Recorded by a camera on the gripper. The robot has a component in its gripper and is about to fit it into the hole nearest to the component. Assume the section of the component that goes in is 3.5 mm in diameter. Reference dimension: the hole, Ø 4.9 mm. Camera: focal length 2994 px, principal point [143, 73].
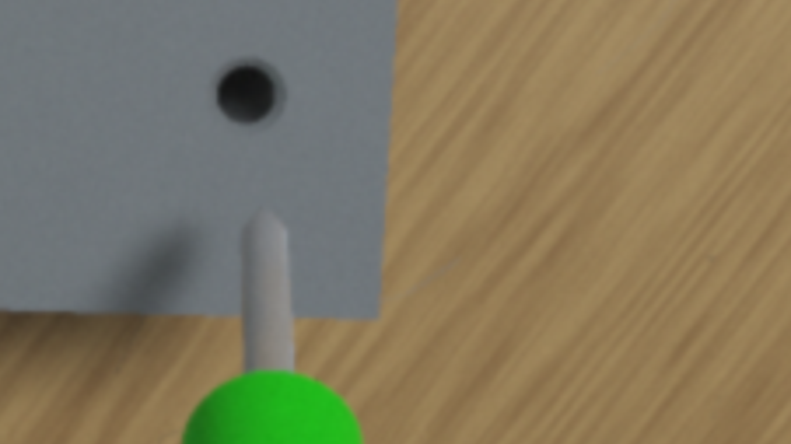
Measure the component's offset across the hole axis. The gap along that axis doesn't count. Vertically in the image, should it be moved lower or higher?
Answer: Higher
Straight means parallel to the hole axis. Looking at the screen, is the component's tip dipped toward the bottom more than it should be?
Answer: No
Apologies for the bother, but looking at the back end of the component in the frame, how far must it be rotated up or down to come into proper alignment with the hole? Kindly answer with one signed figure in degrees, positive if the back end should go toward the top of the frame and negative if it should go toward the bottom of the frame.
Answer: +13°
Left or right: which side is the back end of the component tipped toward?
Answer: Left
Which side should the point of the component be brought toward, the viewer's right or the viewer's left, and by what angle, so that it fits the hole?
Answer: The viewer's left, 6°
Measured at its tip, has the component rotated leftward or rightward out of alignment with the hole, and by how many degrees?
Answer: Rightward, 6°
